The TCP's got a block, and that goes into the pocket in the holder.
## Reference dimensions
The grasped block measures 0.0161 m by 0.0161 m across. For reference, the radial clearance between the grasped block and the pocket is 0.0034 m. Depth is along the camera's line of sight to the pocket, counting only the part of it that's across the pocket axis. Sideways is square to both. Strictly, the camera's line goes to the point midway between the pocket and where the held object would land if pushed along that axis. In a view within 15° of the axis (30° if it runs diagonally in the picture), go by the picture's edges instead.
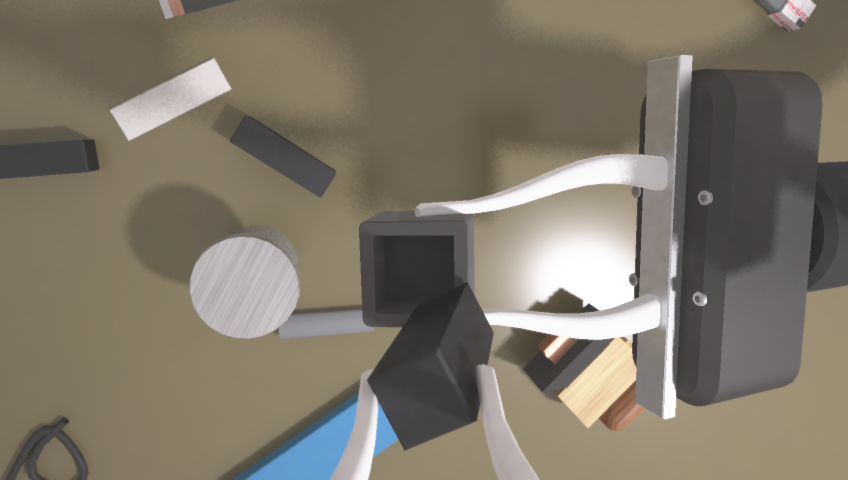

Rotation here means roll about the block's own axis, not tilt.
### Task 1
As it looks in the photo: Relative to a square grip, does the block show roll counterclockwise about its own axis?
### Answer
Yes

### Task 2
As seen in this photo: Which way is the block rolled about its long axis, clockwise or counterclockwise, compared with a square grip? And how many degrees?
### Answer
Counterclockwise, 26 degrees

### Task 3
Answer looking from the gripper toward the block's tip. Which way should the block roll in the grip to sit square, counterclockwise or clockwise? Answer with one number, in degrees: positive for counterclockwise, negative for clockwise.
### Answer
-26
